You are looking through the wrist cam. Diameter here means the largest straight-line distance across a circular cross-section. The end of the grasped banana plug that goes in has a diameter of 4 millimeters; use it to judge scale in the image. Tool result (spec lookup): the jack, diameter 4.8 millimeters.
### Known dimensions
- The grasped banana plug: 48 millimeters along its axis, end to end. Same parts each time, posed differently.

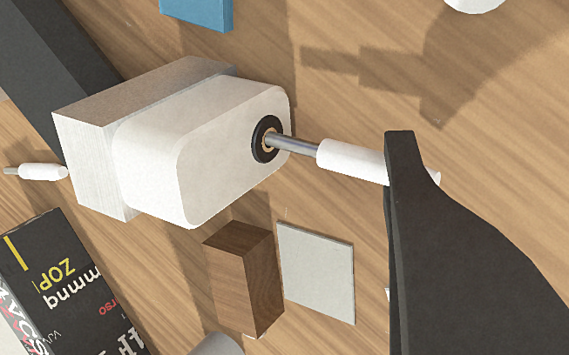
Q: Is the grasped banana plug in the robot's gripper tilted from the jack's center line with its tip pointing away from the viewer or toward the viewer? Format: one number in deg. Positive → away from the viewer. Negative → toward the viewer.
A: 0
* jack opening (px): (269, 139)
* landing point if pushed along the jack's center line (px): (261, 136)

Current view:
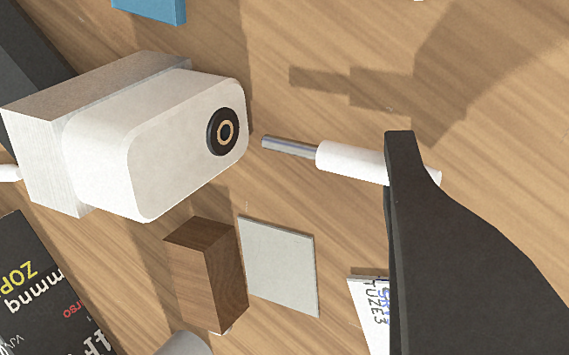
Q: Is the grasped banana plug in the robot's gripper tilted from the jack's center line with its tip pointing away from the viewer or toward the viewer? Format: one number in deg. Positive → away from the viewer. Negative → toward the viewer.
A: 0
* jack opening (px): (225, 132)
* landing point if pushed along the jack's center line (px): (226, 131)

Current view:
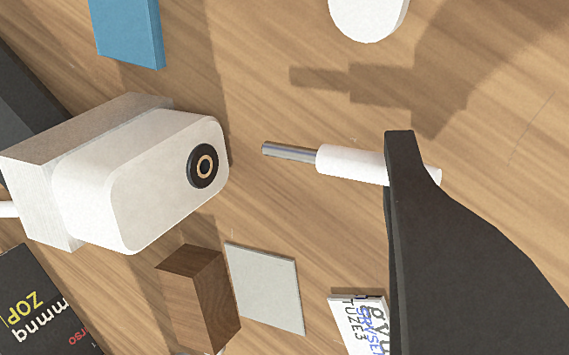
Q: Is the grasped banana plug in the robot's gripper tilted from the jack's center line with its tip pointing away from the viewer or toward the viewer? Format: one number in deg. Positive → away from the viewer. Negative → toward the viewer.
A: 0
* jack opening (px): (204, 166)
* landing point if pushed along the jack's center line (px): (196, 135)

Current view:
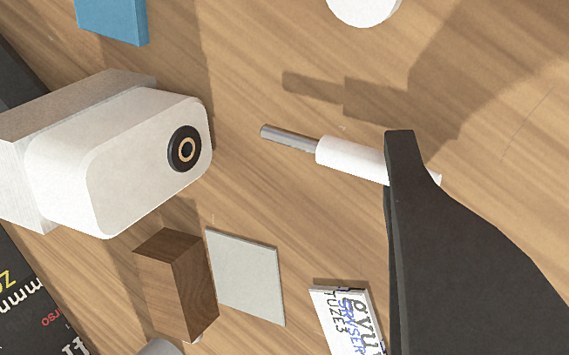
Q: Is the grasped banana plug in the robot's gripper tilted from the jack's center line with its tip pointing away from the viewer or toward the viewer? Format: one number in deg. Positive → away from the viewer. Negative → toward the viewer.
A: -2
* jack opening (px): (186, 149)
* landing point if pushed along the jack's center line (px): (190, 114)

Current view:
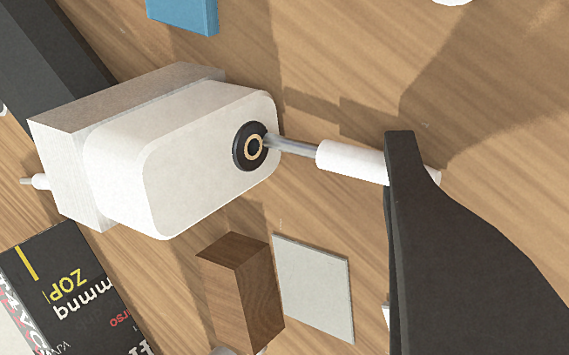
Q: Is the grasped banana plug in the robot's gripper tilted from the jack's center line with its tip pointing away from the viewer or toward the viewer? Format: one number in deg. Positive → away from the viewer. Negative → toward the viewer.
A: -6
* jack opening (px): (253, 147)
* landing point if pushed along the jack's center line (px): (264, 139)

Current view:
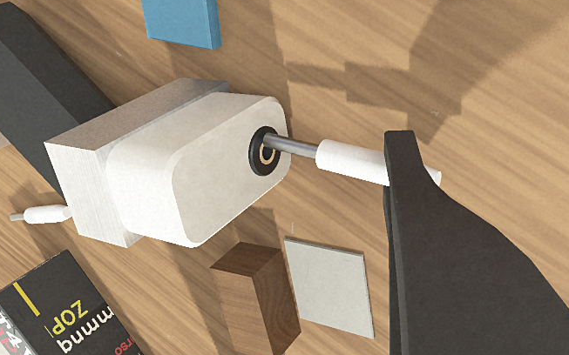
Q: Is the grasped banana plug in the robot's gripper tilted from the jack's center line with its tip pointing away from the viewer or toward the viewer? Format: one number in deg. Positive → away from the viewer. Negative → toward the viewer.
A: -3
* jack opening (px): (267, 151)
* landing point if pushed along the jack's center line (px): (264, 139)

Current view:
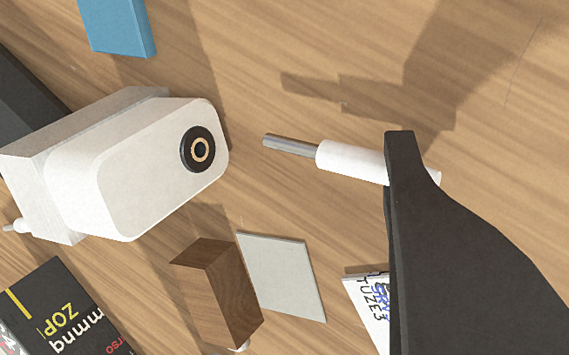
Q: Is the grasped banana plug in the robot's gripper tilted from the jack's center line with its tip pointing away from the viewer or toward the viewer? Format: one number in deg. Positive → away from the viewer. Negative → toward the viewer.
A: -5
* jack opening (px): (200, 149)
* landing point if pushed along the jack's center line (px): (201, 135)

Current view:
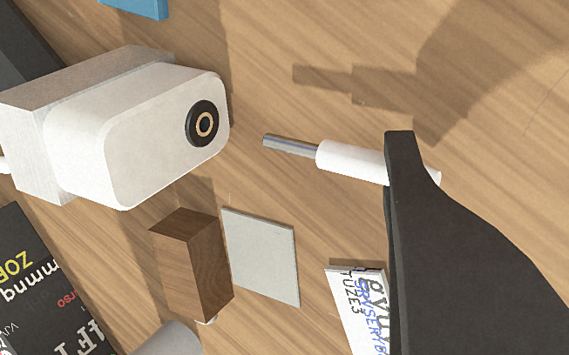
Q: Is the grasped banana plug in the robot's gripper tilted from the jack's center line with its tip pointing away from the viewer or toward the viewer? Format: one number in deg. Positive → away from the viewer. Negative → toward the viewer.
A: 0
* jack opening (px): (204, 124)
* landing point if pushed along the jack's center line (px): (204, 124)
